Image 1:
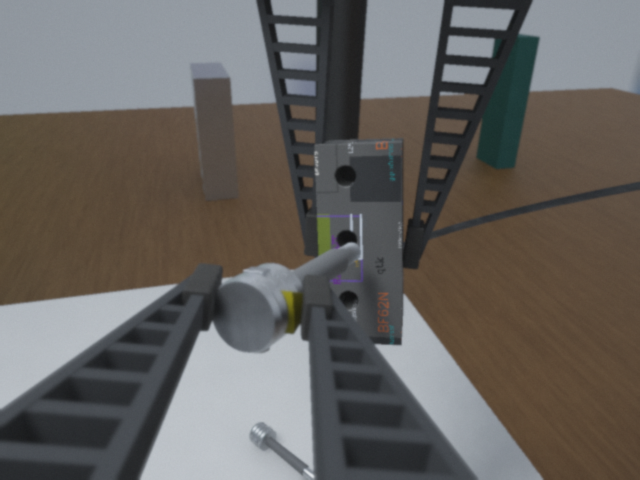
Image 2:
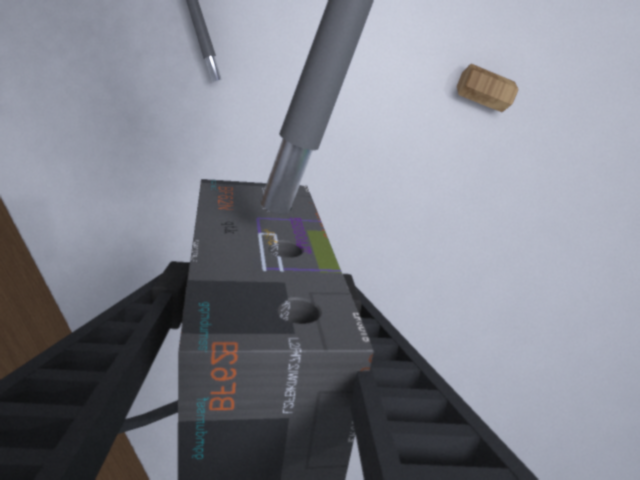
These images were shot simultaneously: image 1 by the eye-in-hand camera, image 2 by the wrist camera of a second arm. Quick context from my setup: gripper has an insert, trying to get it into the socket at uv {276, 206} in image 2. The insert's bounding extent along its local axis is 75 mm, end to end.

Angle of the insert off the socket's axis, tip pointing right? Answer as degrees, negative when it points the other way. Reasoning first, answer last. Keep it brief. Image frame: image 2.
Tip at (274, 207)
30 mm back along its center line: (322, 77)
If it were straight, that would be at (287, 68)
The difference has a component of 35.3 px right
At about 5.01 px/mm, that's 35.3 / 5.01 = 7.0 mm
Its rear end leans asin(7.0 / 30) = 13° that way, so its tip points left
Answer: -13

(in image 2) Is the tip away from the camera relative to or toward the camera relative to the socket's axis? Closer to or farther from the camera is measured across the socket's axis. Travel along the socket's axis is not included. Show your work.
Image 2: tip at (274, 207), socket at (276, 206)
Image 1: tip at (352, 251), socket at (348, 300)
Let g be the gap along the axis, d the offset away from image 2's camera, and s the offset to the right in image 2
s ≈ -0.3 mm
In image 2 it looks -0.1 mm out along the axis: 0.92 g + 0.38 d = -0.1
In image 1 it looks -17.5 mm out along the axis: 0.37 g + 0.91 d + 0.2 s = -17.5
Solving: g = 9.4 mm, d = -23.0 mm
Answer: toward
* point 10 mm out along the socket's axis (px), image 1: (345, 310)
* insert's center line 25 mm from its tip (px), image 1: (326, 267)
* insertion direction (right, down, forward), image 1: [0.18, -0.24, 0.96]
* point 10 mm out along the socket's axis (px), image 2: (279, 172)
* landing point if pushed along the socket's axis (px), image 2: (271, 244)
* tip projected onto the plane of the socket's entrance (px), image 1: (355, 245)
